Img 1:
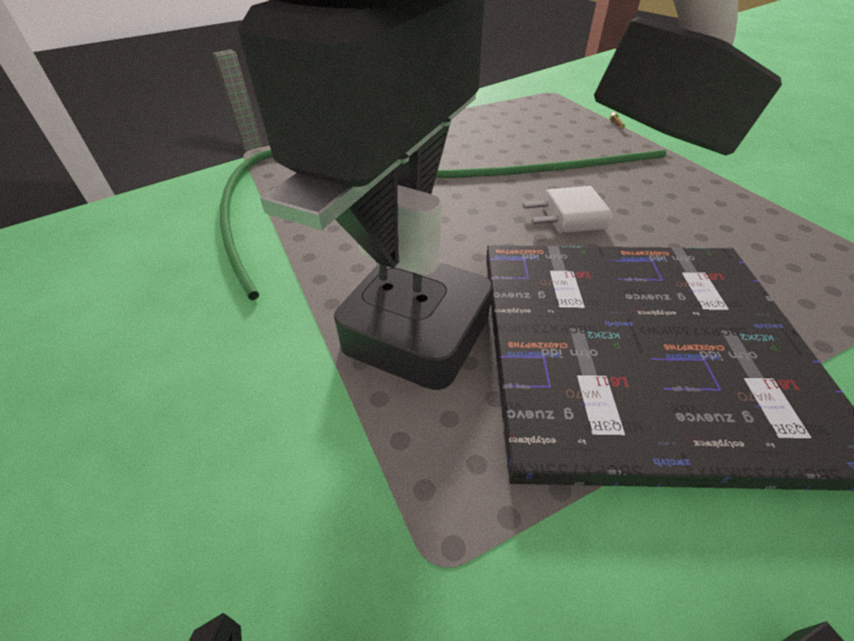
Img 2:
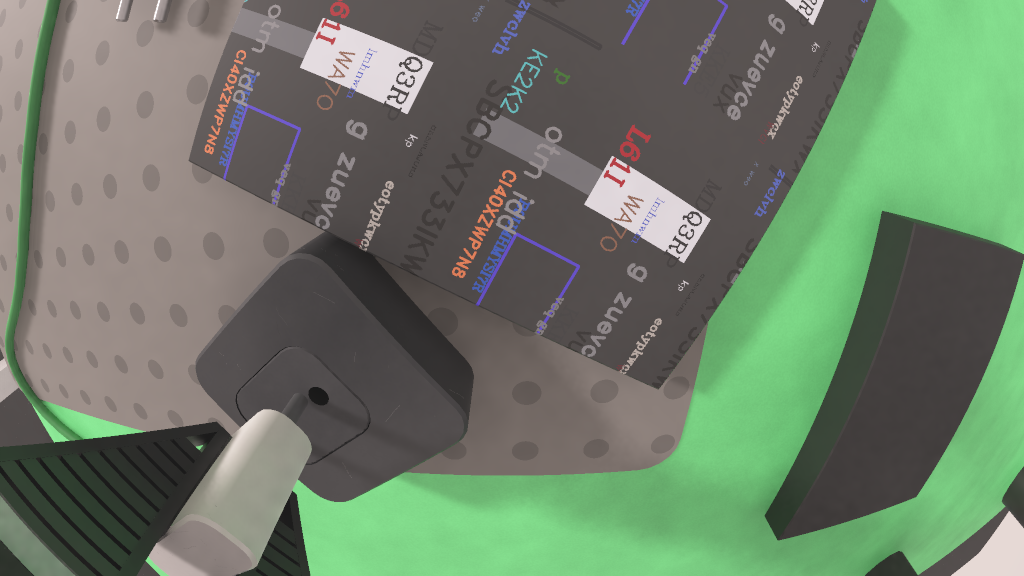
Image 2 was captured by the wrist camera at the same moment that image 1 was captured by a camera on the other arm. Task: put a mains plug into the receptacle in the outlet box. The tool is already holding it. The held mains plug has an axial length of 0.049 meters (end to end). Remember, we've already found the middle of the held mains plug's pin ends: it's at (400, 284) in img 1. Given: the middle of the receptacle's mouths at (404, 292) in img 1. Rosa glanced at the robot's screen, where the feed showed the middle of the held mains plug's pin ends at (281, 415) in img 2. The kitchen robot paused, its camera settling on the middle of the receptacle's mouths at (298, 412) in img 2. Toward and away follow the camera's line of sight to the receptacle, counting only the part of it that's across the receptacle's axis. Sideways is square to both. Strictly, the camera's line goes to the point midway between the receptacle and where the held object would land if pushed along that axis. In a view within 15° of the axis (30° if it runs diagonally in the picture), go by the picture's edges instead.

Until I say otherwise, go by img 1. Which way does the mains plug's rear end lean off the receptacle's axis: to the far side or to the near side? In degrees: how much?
near side, 1°

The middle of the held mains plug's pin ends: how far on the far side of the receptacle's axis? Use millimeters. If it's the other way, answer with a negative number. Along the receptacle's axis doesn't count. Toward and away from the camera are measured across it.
+4.1

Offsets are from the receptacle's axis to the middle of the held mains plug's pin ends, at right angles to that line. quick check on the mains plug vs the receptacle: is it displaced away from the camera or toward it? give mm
away from the camera, 4.1 mm

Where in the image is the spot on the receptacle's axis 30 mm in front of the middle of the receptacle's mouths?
(401, 241)

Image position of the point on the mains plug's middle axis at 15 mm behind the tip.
(399, 260)

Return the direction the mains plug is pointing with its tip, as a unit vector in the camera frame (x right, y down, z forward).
[-0.02, 0.69, 0.73]

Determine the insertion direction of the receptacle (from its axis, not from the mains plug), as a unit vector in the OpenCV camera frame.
[0.00, 0.70, 0.72]

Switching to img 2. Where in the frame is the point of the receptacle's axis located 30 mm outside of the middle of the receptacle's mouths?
(248, 492)

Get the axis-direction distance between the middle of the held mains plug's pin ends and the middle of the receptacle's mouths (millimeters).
1.7 mm

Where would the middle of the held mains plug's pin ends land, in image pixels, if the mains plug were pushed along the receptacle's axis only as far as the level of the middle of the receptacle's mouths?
(283, 411)

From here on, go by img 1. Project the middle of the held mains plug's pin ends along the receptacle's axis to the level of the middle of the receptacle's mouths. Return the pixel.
(400, 287)
